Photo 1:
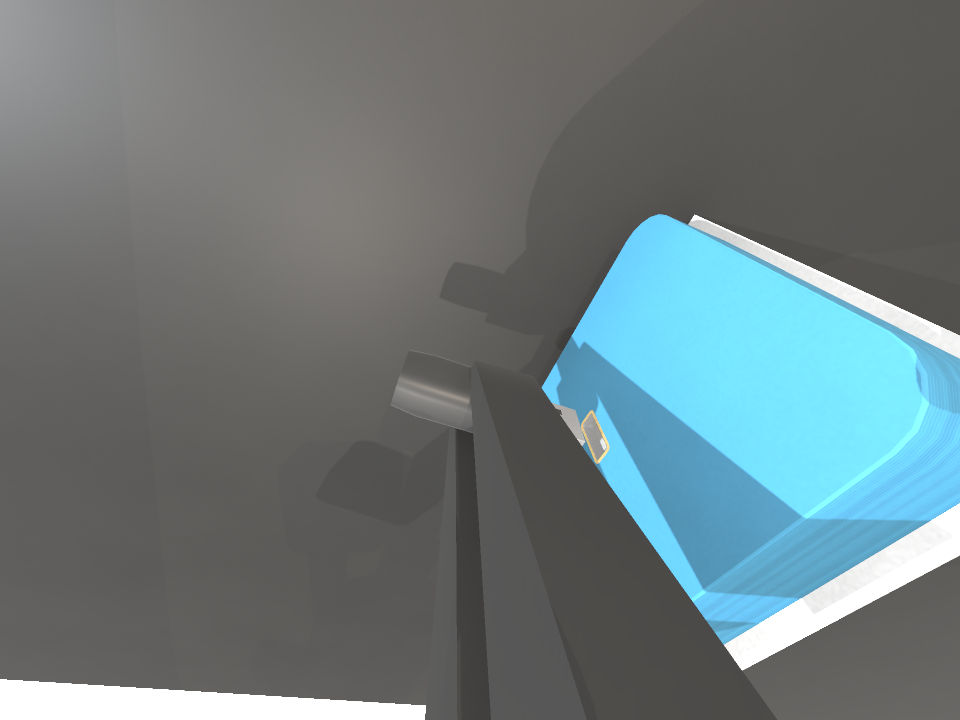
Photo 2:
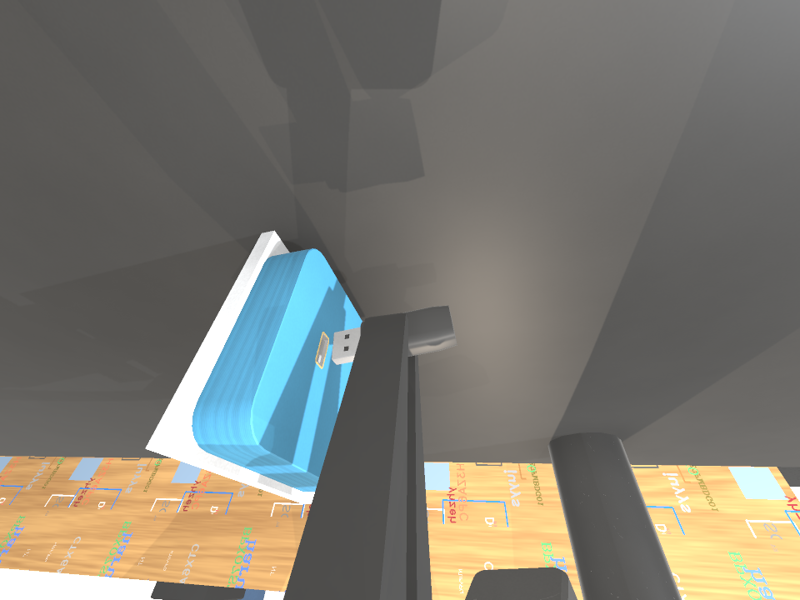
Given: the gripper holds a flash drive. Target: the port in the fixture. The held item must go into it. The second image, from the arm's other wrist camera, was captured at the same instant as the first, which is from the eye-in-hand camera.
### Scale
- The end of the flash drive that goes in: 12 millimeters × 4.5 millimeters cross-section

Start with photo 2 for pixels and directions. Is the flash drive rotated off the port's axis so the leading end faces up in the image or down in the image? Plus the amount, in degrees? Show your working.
Leading end at (334, 348)
30 mm back along its center line: (411, 333)
If it were straight, that would be at (411, 340)
The difference has a component of 7.2 px up in the image
At about 2.78 px/mm, that's 7.2 / 2.78 = 2.6 mm
Its back end leans asin(2.6 / 30) = 5° that way, so its leading end points down in the image
=> 5° down
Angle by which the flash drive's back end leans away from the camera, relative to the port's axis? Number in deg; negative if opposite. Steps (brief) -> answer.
If it were straight, the flash drive would be seen about 64° from end-on
It's seen about 68° from end-on
Its back end leans 68 - 64 = 4° away from the camera, so its leading end points toward the camera
=> 4
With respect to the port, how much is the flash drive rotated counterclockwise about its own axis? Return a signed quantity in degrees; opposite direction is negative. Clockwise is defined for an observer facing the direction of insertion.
2
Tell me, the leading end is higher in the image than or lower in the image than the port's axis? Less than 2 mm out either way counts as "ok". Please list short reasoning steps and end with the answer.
Leading end at (334, 348), port at (322, 349)
Gap along the axis ≈ 5.2 mm
Pushed straight in, it lands at (322, 349)
Its miss has a component of 0.1 px up in the image
Scale that way ≈ 2.63 px/mm
Offset = 0.1 / 2.63 = 0.0 mm
=> ok
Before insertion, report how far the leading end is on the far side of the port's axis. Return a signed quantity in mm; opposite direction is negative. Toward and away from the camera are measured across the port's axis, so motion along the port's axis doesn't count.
0.0
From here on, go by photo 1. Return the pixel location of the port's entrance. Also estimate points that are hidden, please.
(594, 435)
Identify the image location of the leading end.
(576, 431)
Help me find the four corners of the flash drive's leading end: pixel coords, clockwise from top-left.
(575, 409), (586, 442), (577, 455), (567, 422)
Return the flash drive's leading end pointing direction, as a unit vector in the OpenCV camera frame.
[0.94, 0.31, 0.17]
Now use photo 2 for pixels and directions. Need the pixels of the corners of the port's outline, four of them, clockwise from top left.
(323, 332), (328, 339), (321, 367), (316, 360)
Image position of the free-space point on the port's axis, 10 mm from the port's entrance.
(346, 347)
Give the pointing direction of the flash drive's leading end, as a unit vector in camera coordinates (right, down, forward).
[-0.96, 0.21, 0.16]
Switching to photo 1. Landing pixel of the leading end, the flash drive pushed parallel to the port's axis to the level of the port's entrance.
(594, 435)
